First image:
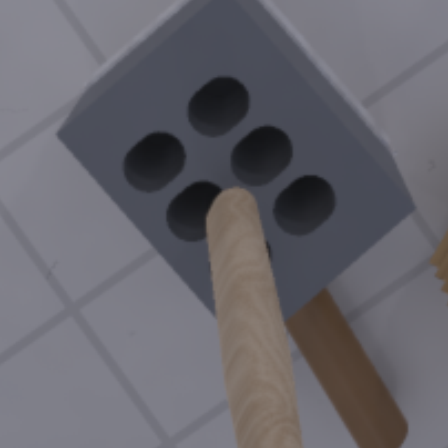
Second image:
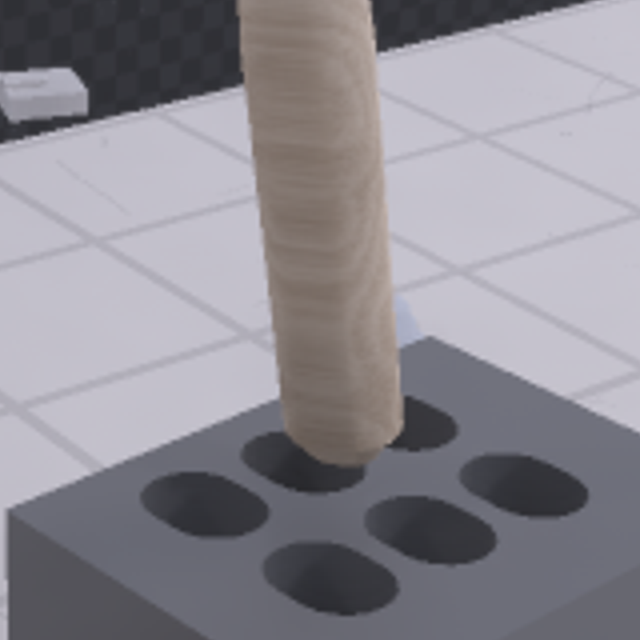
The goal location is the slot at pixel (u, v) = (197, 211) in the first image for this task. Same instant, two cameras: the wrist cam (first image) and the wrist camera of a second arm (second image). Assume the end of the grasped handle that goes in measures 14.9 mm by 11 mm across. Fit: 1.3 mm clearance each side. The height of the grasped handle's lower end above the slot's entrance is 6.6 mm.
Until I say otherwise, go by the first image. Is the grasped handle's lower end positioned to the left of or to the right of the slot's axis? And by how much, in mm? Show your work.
Leading end at [229, 205], slot at [197, 211]
Gap along the axis ≈ 6.6 mm
Pushed straight in, it lands at [230, 194]
Its miss has a component of 30.9 px right
Scale that way ≈ 3.81 px/mm
Offset = 30.9 / 3.81 = 8.1 mm
=> Right, 8.1 mm

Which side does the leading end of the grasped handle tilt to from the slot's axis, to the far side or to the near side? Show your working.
Leading end at [229, 205]
50 mm back along its center line: [254, 351]
If it were straight, that would be at [223, 316]
The difference has a component of 34.0 px to the far side
At about 5.11 px/mm, that's 34.0 / 5.11 = 6.7 mm
Its rear end leans asin(6.7 / 50) = 8° that way, so its leading end points to the near side
=> Near side

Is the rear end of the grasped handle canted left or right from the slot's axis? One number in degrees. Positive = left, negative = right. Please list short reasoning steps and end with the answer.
Leading end at [229, 205]
50 mm back along its center line: [254, 351]
If it were straight, that would be at [223, 316]
The difference has a component of 34.8 px right
At about 5.14 px/mm, that's 34.8 / 5.14 = 6.8 mm
Its rear end leans asin(6.8 / 50) = 8° that way, so its leading end points left
=> -8

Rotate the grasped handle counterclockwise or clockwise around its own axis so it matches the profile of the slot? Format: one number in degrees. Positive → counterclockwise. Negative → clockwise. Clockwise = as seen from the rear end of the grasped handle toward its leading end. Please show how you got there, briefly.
Across its leading end, its midline runs from [218, 201] to [241, 210]
Matched to the slot, that would run from [221, 197] to [238, 214]
So it's rolled about 24° counterclockwise
=> -24

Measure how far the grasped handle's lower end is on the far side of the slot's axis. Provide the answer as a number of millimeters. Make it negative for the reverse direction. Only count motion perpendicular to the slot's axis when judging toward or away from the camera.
-5.2

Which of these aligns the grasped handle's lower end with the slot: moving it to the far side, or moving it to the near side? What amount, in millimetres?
Far side, 5.2 mm
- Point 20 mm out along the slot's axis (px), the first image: [192, 248]
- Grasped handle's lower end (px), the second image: [345, 448]
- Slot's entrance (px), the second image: [303, 461]
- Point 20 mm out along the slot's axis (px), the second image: [311, 320]
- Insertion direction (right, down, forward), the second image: [-0.01, 0.83, 0.56]
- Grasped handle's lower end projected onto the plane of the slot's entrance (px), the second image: [342, 495]
